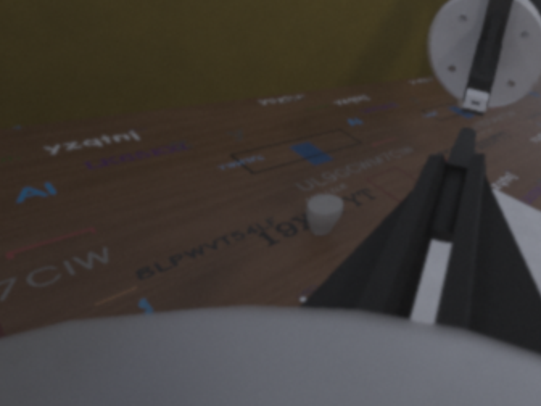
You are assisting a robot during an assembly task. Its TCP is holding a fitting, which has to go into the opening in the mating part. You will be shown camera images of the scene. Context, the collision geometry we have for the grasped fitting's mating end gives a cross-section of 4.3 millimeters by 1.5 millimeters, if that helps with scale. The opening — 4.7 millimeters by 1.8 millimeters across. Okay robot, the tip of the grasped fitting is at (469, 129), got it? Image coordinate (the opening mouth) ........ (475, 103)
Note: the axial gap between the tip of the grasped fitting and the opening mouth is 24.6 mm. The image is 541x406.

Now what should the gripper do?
It's lined up and straight, so slide it straight in.
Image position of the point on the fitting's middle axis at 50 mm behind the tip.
(444, 223)
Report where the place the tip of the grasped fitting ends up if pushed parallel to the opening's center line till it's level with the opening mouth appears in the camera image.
(475, 103)
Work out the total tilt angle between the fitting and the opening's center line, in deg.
0.3°
